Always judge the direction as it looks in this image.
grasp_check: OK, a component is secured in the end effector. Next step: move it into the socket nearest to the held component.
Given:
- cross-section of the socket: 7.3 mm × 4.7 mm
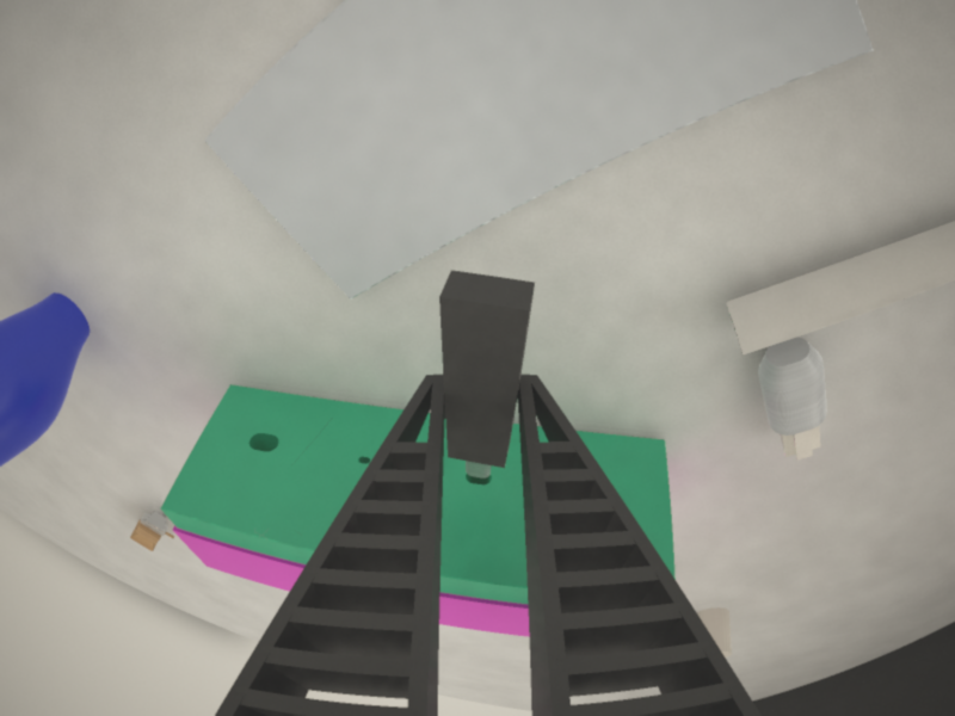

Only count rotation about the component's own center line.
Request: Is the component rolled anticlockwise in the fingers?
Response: No
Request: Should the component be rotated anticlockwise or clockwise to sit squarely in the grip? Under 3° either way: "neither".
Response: Anticlockwise
